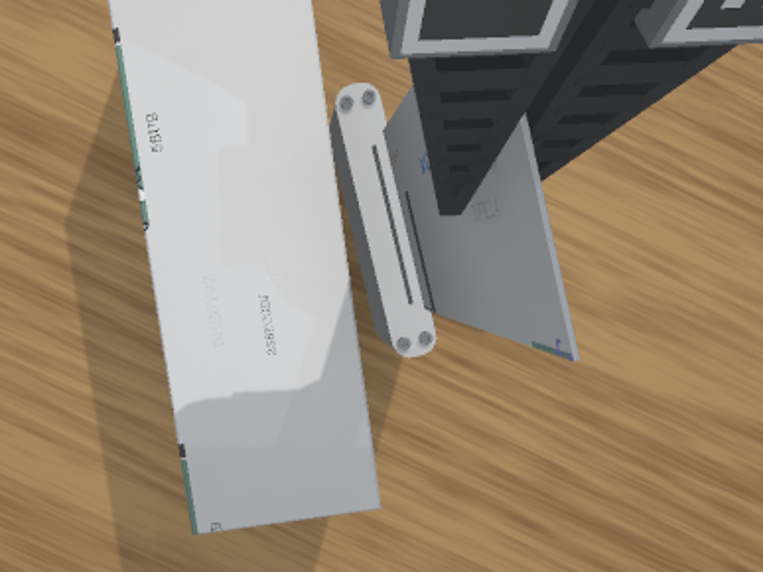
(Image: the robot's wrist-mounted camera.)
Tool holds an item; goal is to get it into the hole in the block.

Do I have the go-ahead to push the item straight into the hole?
Yes. It's lined up and straight, so slide it straight in.

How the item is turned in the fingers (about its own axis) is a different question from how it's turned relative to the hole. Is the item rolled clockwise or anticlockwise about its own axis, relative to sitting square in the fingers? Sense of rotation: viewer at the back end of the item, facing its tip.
Anticlockwise
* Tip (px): (405, 220)
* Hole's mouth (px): (392, 225)
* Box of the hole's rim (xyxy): [371, 146, 413, 302]
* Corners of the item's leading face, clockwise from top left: (383, 135), (386, 134), (426, 304), (423, 304)
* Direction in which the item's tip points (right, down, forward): [0.00, -0.06, 1.00]

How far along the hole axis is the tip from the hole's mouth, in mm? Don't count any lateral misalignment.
Unclear from nearly end-on: roughly 13 to 32 mm. A side view would settle it.
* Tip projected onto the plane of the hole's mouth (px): (392, 225)
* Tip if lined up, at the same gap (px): (405, 220)
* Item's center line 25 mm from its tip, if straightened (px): (425, 212)
